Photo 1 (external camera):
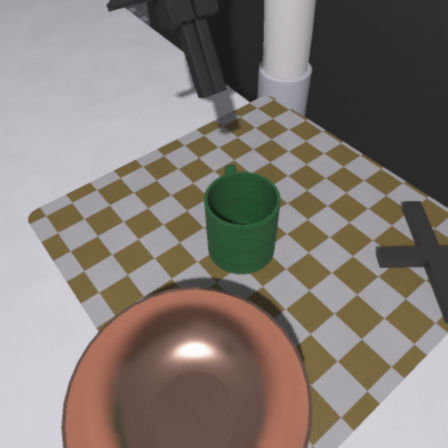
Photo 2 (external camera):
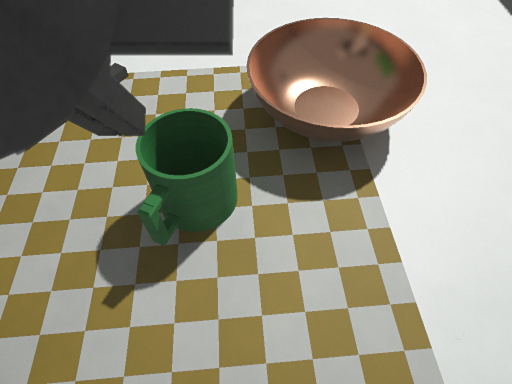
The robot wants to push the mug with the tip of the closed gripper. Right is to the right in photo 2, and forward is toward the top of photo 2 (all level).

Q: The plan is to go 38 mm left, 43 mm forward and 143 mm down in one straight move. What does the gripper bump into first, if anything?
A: The mug
